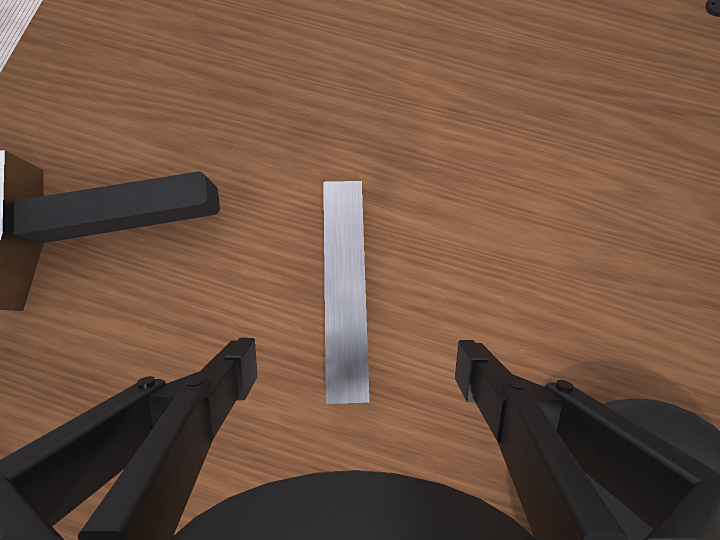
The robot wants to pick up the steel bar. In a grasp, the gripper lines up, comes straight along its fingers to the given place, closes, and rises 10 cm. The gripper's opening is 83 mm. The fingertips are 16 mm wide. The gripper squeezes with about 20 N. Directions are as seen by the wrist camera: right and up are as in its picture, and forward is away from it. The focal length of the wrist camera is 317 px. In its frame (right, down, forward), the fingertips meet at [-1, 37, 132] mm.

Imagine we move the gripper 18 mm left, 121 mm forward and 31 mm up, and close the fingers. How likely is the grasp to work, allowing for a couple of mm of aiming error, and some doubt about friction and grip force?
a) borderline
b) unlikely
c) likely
c
